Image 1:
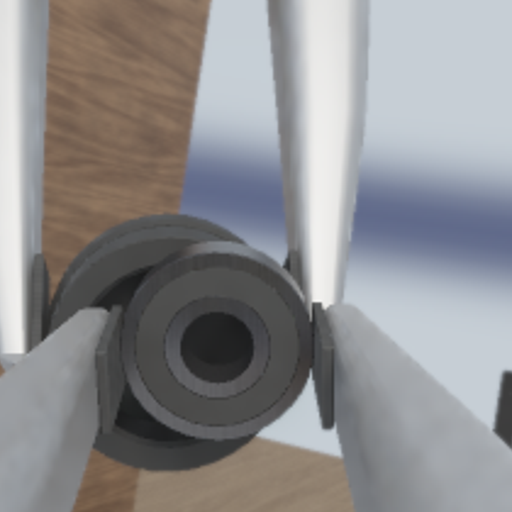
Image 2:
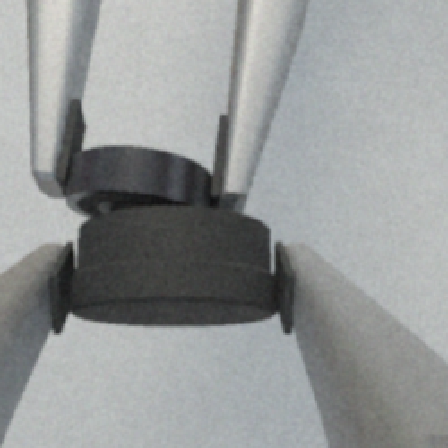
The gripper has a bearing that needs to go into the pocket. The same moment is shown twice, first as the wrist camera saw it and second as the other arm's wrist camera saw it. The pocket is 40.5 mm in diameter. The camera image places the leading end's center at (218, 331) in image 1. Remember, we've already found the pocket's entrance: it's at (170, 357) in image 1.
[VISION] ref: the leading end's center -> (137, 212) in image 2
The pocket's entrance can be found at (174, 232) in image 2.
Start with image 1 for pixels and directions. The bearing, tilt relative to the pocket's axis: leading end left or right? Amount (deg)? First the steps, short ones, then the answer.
Leading end at (218, 331)
10 mm back along its center line: (217, 344)
If it were straight, that would be at (222, 344)
The difference has a component of 5.0 px left
At about 4.84 px/mm, that's 5.0 / 4.84 = 1.0 mm
Its tail end leans asin(1.0 / 10) = 6° that way, so its leading end points right
Answer: 6° right
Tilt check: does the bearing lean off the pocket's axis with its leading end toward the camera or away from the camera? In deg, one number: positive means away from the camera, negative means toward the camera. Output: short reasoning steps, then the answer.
Leading end at (218, 331)
10 mm back along its center line: (217, 344)
If it were straight, that would be at (222, 344)
The difference has a component of 1.1 px toward the camera
At about 4.64 px/mm, that's 1.1 / 4.64 = 0.2 mm
Its tail end leans asin(0.2 / 10) = 1° that way, so its leading end points away from the camera
Answer: +1
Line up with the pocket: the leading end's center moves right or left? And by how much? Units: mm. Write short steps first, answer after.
Leading end at (218, 331), pocket at (170, 357)
Gap along the axis ≈ 3.9 mm
Pushed straight in, it lands at (217, 326)
Its miss has a component of 51.4 px right
Scale that way ≈ 4.52 px/mm
Offset = 51.4 / 4.52 = 11.4 mm
Answer: 11.4 mm left
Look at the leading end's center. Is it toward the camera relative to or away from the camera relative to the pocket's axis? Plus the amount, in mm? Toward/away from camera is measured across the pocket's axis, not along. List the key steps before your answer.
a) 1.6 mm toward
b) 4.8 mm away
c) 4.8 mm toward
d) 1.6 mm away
Image 1: leading end at (218, 331), pocket at (170, 357)
Image 2: leading end at (137, 212), pocket at (174, 232)
Let g be the gap along the axis, d the offset away from image 1's camera, and s the offset to the right in image 1
s ≈ 11.4 mm
In image 1 it looks -4.4 mm out along the axis: 0.3 g + 0.95 d - 0.09 s = -4.4
In image 2 it looks 5.4 mm out along the axis: 0.97 g - 0.24 d + 0.04 s = 5.4
Solving: g = 3.9 mm, d = -4.8 mm
Answer: c
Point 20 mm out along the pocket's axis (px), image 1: (174, 387)
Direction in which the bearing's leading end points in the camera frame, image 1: [0.00, -0.18, 0.98]
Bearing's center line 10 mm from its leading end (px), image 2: (141, 178)
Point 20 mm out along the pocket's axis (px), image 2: (175, 166)
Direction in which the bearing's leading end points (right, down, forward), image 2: [-0.11, 0.95, -0.28]
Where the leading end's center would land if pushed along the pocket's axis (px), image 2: (136, 226)
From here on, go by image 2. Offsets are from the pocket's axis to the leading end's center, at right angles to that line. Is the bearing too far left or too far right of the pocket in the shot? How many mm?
Left, 10.6 mm
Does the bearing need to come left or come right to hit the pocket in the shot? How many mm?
Right, 10.6 mm
